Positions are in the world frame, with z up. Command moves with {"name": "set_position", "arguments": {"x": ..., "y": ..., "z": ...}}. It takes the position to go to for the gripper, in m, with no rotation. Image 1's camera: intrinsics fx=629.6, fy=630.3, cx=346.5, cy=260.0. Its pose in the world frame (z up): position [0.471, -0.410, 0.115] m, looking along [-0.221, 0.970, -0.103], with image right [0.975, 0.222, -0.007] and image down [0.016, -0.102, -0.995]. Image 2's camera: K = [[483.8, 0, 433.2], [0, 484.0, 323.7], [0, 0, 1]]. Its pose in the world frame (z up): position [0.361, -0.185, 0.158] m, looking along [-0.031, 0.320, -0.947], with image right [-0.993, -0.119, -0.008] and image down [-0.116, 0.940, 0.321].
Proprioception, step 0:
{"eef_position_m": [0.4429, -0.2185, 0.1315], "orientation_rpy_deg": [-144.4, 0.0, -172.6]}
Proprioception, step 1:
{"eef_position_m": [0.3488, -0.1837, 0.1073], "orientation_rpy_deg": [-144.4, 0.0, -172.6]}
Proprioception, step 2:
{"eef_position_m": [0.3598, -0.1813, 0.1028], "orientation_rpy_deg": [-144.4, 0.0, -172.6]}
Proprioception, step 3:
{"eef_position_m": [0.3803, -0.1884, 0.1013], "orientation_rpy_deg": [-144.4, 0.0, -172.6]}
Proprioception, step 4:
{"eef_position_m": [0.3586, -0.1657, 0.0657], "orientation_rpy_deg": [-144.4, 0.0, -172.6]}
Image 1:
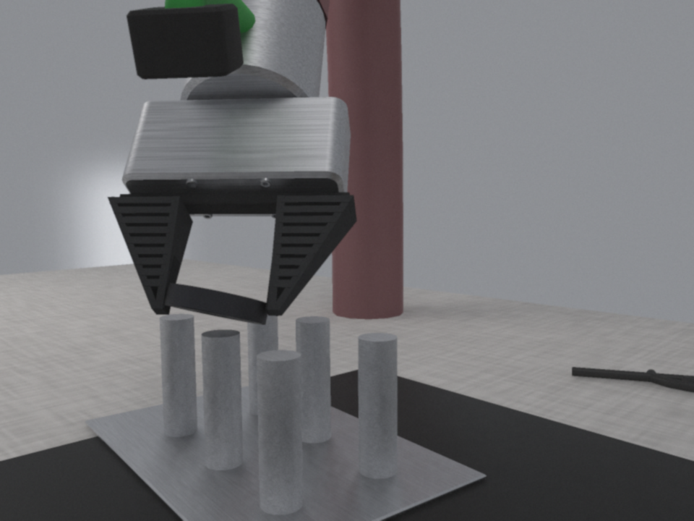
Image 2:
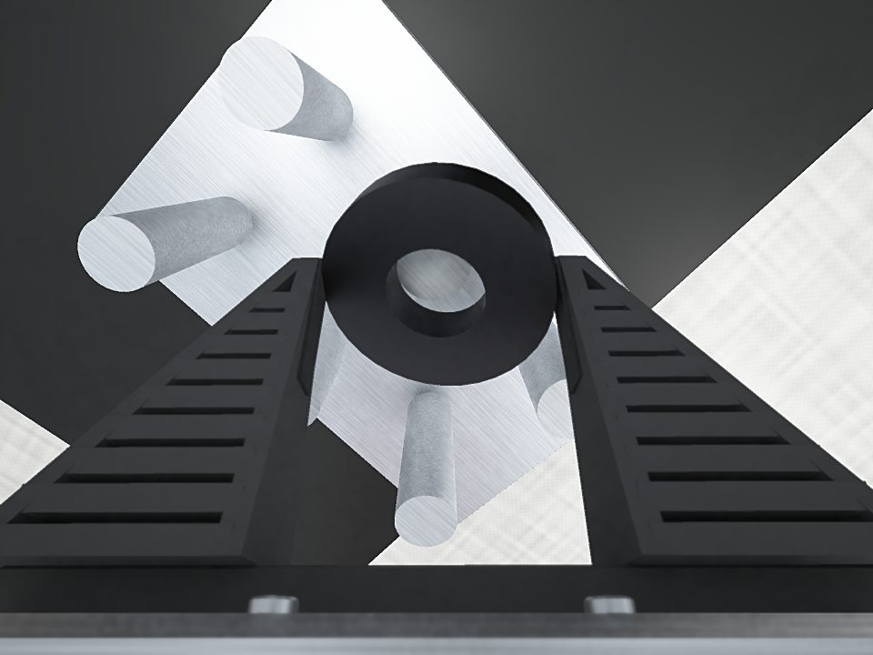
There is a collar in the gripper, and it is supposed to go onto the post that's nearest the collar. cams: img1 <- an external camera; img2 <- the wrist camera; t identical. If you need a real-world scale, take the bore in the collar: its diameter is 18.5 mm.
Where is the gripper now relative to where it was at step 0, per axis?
[-0.0843, 0.0528, -0.0658]

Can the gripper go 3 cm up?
{"name": "set_position", "arguments": {"x": 0.3586, "y": -0.1657, "z": 0.0957}}

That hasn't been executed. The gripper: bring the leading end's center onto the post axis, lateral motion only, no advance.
{"name": "set_position", "arguments": {"x": 0.3606, "y": -0.1655, "z": 0.0657}}

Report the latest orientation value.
[-144.4, 0.0, -172.6]
